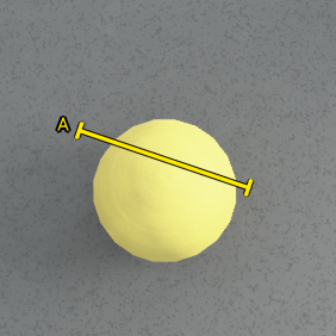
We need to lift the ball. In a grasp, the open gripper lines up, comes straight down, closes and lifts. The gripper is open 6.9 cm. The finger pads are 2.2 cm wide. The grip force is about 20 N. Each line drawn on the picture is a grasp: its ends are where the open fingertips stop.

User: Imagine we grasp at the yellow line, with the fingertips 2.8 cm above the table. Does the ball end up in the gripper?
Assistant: Yes.
